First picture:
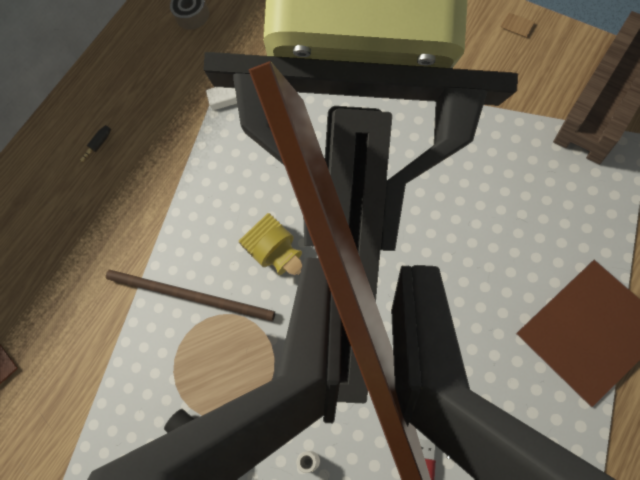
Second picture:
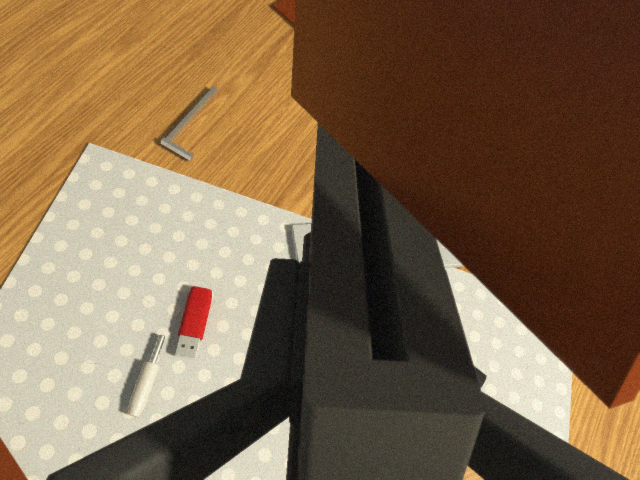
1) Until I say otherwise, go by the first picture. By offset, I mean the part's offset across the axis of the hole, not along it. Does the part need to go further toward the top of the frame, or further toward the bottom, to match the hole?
Further toward the bottom

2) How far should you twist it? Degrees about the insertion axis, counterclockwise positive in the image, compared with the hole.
-24

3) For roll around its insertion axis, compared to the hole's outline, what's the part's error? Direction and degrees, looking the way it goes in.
Counterclockwise 24°

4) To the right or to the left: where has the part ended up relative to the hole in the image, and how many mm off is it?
To the left, 2.1 mm

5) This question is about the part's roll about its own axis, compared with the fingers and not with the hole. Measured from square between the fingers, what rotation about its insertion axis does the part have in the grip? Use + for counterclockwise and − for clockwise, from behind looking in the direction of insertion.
24°

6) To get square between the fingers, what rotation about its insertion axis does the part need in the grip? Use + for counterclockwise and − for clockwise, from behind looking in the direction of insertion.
-24°

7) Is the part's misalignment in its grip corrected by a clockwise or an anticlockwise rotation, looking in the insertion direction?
Clockwise
